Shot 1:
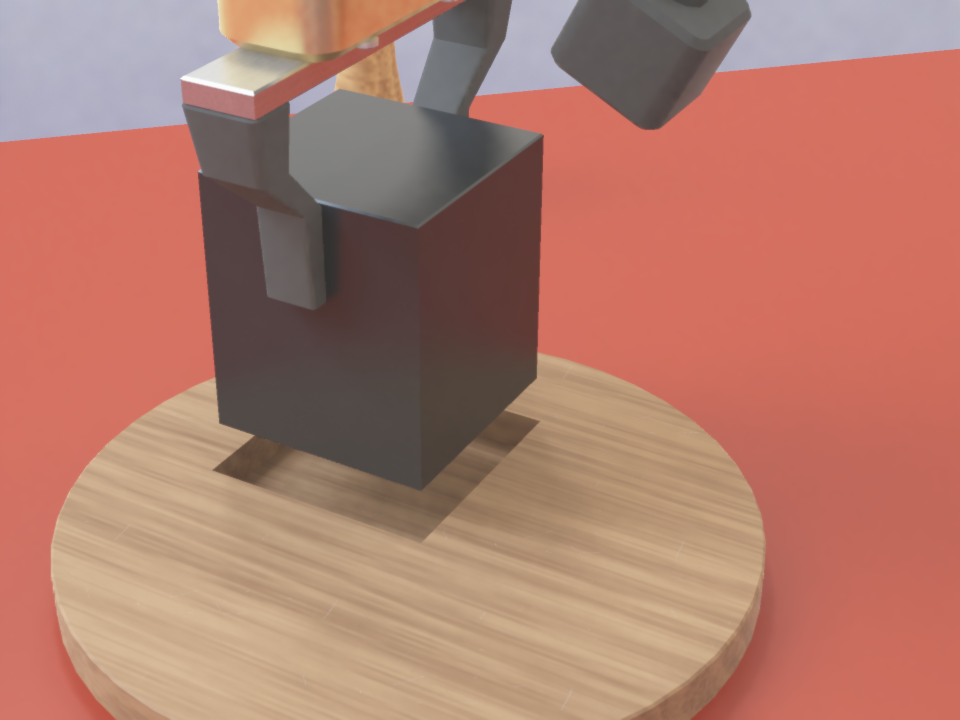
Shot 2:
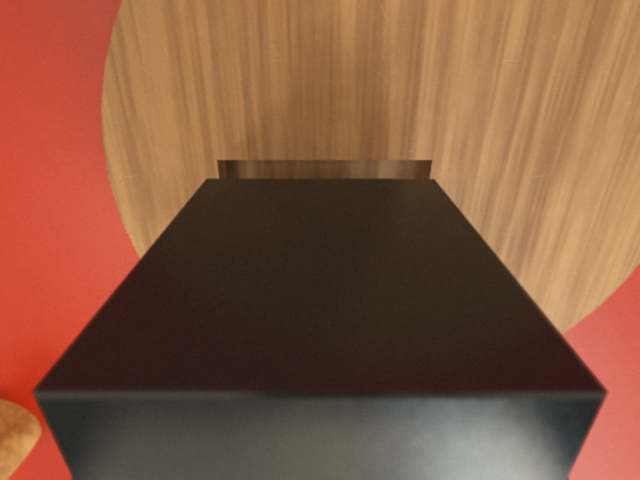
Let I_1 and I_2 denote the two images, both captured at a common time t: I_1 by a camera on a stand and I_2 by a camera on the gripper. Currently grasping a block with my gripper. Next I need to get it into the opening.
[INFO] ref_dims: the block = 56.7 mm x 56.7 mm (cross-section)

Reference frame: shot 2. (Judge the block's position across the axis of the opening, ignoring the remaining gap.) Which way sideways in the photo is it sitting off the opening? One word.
left
